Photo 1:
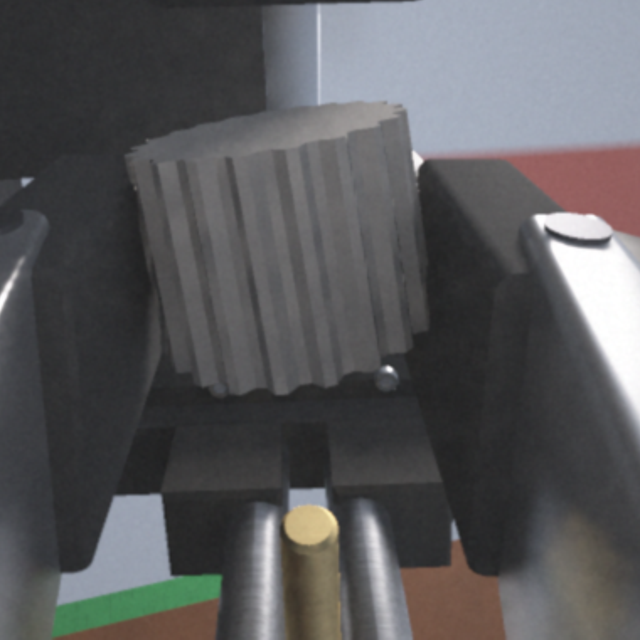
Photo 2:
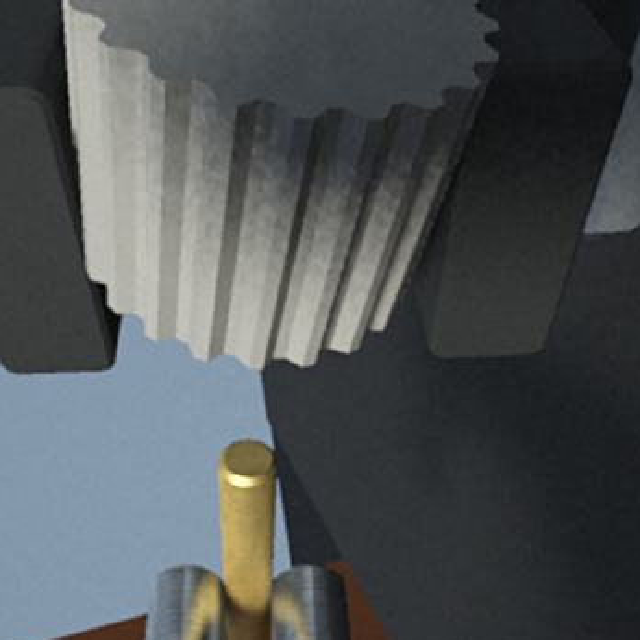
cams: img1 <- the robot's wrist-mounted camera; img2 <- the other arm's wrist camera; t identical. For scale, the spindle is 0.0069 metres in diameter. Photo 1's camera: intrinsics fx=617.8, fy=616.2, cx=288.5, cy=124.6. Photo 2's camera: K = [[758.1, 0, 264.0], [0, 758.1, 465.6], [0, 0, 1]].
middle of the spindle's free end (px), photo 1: (308, 524)
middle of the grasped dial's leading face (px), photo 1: (298, 316)
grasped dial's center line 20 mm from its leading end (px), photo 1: (267, 133)
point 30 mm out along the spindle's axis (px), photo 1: (298, 291)
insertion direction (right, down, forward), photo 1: [0.04, 0.98, 0.21]
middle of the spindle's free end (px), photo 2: (247, 458)
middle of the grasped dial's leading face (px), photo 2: (248, 244)
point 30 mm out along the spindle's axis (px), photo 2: (247, 234)
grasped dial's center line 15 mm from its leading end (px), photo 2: (274, 75)
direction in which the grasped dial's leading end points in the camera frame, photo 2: [-0.14, 0.55, 0.82]
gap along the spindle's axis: 27.9 mm
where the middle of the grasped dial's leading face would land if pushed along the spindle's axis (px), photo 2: (248, 449)
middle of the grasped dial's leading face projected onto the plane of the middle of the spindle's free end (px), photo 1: (307, 534)

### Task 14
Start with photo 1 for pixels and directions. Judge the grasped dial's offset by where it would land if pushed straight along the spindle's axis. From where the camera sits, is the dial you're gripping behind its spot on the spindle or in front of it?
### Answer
In front

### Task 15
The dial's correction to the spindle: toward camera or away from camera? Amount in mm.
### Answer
Away from camera, 1.5 mm.

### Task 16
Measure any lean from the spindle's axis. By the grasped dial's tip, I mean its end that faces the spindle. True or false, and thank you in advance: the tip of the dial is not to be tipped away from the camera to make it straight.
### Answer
False

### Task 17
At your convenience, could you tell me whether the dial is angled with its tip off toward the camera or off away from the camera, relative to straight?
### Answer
Toward

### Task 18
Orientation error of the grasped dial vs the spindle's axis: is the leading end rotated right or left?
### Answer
right

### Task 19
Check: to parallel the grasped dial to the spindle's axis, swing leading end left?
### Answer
yes

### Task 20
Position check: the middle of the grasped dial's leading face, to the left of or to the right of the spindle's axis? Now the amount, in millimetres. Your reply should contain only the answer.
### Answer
left, 0.1 mm

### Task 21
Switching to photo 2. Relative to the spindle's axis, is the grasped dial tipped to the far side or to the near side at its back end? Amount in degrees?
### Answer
near side, 4°

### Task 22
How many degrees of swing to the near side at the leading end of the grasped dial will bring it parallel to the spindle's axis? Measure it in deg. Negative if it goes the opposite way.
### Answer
+4
